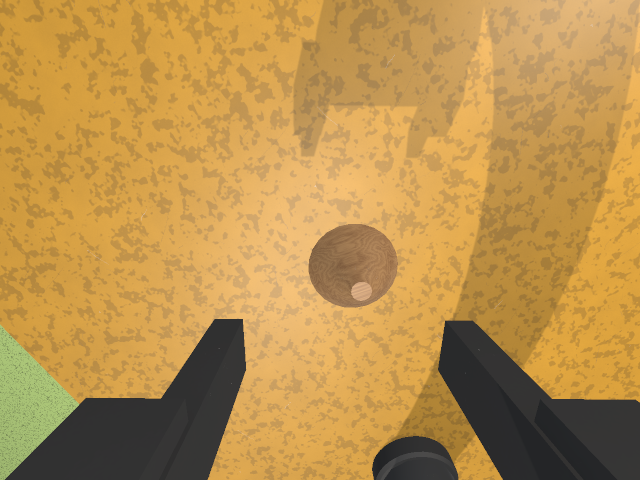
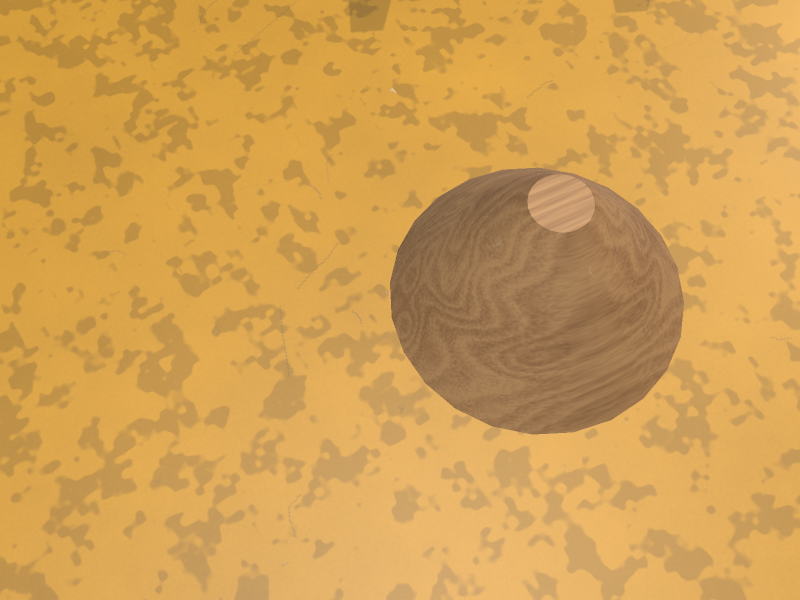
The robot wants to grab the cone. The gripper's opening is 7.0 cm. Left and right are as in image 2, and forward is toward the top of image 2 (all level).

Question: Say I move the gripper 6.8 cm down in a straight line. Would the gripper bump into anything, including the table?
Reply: No.
